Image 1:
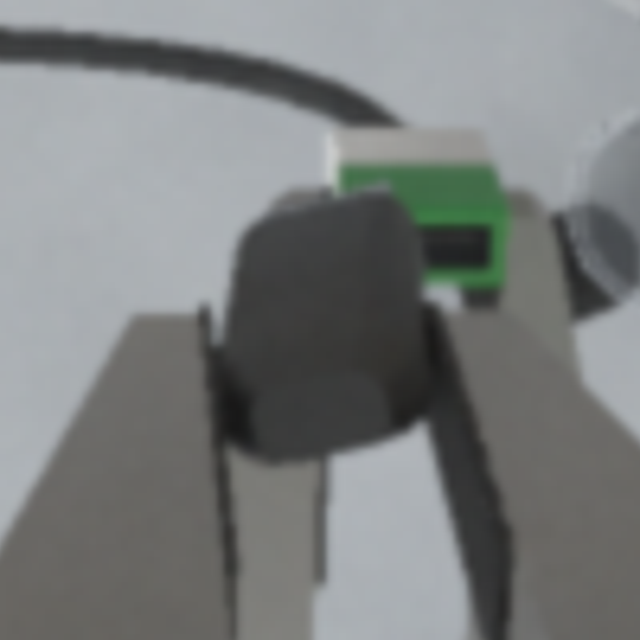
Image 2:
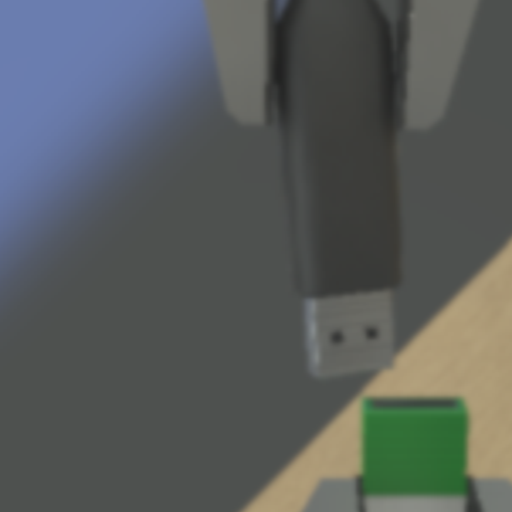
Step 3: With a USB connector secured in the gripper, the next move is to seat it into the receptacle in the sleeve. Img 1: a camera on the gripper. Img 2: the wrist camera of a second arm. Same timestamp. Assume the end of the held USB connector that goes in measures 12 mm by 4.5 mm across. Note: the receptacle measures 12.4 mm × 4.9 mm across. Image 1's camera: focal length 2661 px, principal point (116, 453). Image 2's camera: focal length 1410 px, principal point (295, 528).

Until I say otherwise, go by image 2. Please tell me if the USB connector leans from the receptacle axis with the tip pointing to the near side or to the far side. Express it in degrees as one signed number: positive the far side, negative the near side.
-3.8

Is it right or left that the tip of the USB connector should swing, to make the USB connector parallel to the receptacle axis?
Left

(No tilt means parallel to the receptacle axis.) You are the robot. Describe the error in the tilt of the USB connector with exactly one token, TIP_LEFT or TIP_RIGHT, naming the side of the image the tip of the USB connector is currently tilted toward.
TIP_RIGHT

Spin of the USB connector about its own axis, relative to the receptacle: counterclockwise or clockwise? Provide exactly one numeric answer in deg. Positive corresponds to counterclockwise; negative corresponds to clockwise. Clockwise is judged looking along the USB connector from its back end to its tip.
15.3

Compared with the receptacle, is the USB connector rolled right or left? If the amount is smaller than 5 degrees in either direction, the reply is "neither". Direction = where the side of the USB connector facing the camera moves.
Right

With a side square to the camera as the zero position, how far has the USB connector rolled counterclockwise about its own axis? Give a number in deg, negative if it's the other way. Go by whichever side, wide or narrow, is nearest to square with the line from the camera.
16.7

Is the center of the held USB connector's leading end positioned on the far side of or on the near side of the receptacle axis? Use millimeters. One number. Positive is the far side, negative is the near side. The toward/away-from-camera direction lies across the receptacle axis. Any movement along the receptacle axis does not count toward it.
3.6

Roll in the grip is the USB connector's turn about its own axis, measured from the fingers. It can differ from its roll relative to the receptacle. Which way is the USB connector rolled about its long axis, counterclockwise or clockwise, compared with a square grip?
Counterclockwise
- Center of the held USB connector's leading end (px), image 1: (331, 219)
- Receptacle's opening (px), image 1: (425, 248)
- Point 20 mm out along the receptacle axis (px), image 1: (445, 329)
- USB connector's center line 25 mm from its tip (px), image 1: (326, 301)
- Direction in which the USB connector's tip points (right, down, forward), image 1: [0.09, -0.35, 0.93]
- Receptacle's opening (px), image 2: (414, 403)
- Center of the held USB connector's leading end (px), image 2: (352, 371)
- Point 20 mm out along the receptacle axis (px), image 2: (419, 267)
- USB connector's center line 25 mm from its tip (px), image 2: (341, 198)
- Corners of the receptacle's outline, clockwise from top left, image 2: (371, 398), (455, 398), (459, 408), (373, 408)
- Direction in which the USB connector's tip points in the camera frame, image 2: [0.07, 0.95, 0.32]
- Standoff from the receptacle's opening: 3.7 mm
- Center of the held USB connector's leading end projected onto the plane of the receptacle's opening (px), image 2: (351, 395)
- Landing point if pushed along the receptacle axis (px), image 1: (329, 205)
